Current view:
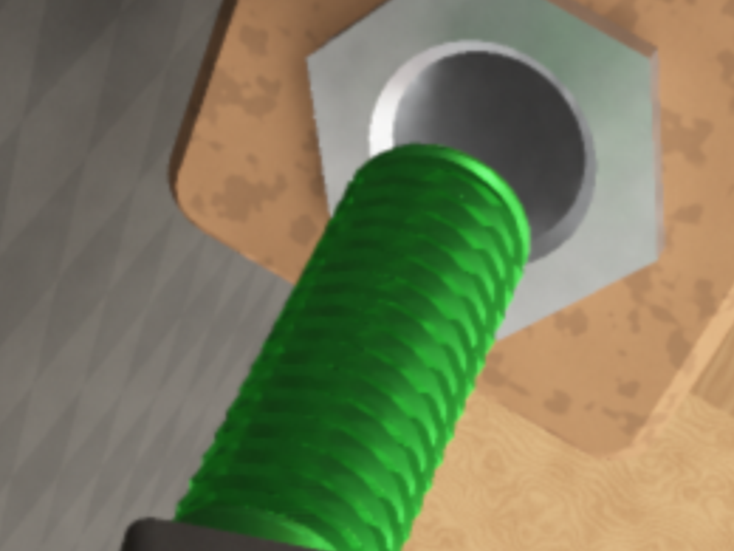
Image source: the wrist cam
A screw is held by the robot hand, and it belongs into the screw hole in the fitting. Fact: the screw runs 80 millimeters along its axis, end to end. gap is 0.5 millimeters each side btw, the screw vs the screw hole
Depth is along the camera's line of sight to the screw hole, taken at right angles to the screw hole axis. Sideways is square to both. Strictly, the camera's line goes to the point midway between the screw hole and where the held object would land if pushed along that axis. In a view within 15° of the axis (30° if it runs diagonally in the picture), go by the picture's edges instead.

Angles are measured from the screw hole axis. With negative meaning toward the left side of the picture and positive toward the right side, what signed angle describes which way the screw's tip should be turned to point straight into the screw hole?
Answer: +8°

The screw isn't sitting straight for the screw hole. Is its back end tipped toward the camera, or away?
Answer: Away

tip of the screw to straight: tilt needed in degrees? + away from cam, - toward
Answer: +6°

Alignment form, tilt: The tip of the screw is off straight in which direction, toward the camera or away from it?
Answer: The tip is off straight by 6° toward the camera.
